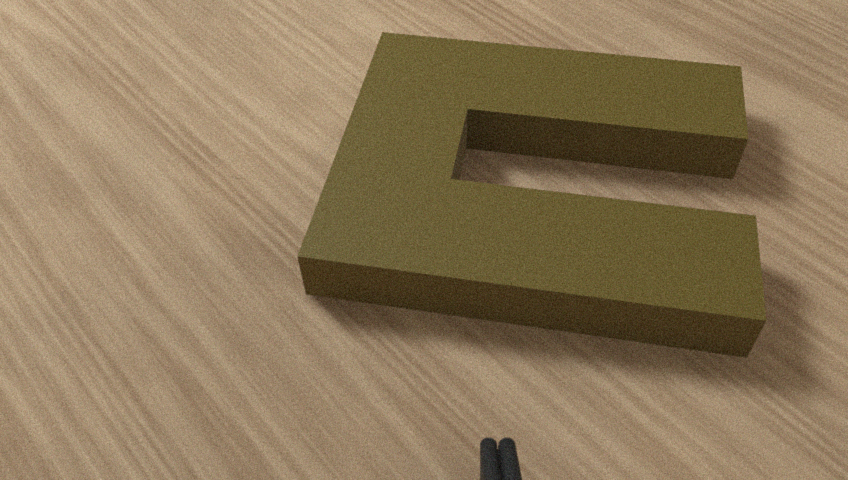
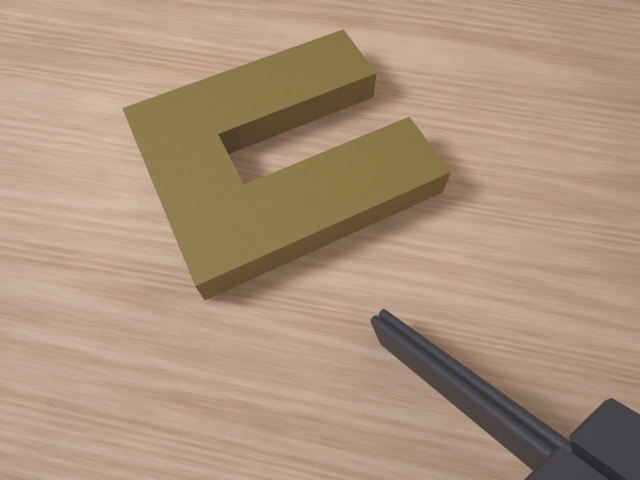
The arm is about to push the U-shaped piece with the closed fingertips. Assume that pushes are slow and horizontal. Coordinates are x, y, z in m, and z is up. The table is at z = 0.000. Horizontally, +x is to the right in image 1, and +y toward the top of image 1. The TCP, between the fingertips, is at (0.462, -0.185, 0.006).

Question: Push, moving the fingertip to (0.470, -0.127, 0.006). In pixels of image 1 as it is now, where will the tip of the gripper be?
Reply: (513, 237)

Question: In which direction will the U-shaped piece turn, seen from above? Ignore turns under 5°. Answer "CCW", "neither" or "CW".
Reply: neither
